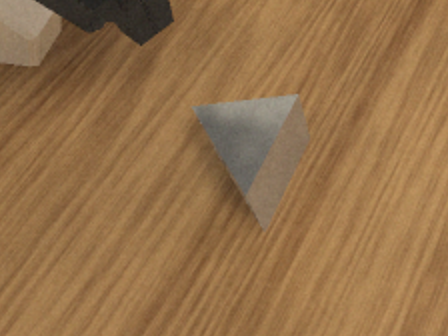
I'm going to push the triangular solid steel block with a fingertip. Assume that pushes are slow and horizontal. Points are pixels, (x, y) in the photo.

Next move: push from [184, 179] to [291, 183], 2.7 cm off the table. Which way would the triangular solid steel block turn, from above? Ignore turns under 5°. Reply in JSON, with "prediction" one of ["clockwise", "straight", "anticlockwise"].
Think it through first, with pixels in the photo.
In the photo, it goes mostly right.
The center of mass is at [254, 152]. Projected to the push's height, it's at [250, 140].
The push's line passes below the center of mass.
Pushing right, below the center of mass, turns it counterclockwise.
Answer: {"prediction": "anticlockwise"}
